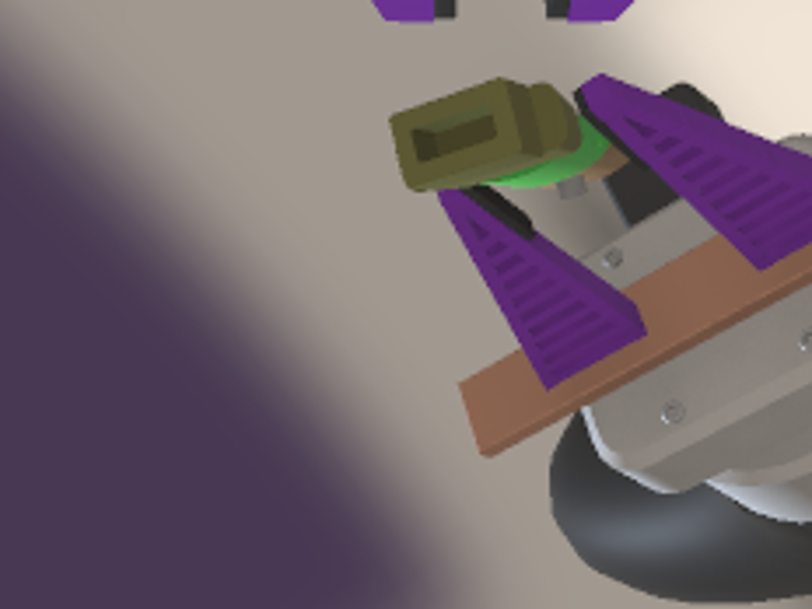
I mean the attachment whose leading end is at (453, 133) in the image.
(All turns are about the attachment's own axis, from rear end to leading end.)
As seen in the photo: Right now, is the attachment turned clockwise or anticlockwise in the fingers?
clockwise
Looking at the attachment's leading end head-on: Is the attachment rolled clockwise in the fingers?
yes
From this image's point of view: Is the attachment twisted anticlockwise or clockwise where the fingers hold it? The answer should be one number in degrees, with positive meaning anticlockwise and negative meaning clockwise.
-14
